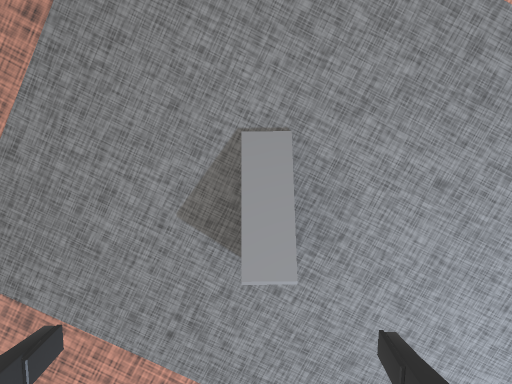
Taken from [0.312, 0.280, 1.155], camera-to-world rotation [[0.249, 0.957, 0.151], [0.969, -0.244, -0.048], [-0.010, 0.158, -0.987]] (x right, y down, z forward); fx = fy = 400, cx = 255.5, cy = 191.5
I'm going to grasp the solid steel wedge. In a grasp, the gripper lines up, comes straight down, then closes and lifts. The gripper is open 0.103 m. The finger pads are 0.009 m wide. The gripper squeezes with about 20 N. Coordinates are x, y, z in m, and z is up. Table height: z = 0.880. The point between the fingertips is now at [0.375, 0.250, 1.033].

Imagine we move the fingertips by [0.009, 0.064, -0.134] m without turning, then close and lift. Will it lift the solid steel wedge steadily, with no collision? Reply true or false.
false

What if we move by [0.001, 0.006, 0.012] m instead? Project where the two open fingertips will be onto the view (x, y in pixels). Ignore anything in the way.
[62, 356] and [408, 363]

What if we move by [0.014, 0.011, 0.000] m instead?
[107, 367] and [418, 373]
